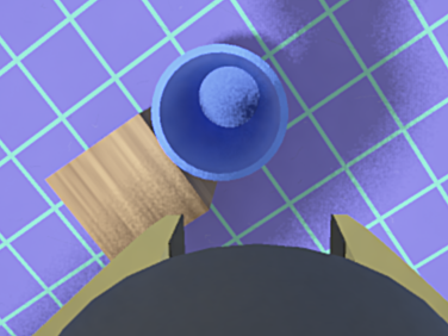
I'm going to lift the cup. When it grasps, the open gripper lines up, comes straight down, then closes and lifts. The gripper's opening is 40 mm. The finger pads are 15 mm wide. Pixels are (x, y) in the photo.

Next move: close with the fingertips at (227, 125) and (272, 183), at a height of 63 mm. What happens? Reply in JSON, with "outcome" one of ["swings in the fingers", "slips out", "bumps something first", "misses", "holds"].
{"outcome": "holds"}
